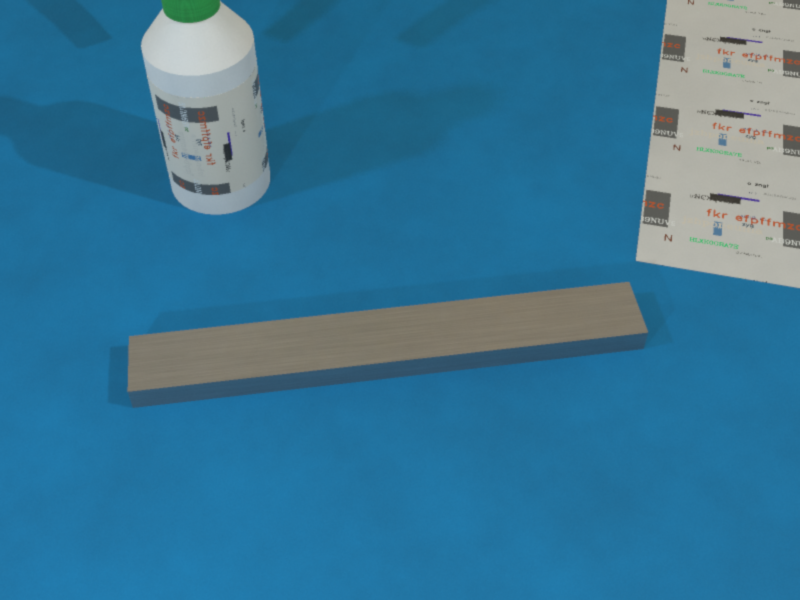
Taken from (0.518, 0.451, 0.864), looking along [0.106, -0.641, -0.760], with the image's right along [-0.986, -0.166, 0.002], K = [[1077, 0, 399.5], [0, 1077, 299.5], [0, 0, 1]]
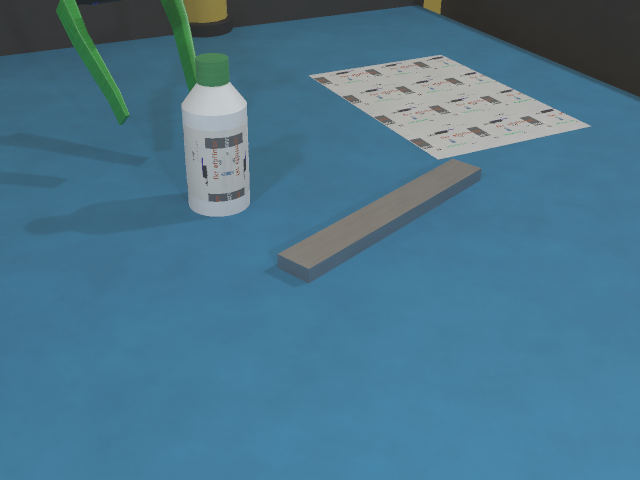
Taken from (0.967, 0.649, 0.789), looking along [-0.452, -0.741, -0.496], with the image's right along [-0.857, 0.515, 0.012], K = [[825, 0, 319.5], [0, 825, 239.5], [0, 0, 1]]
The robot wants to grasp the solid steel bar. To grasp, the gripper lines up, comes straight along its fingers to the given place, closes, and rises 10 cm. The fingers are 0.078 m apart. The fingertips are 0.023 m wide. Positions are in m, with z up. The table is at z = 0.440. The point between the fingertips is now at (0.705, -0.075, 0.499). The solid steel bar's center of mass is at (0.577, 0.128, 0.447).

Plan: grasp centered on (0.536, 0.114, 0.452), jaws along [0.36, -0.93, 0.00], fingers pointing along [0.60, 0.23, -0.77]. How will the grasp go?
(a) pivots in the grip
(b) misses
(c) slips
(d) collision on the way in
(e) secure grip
a
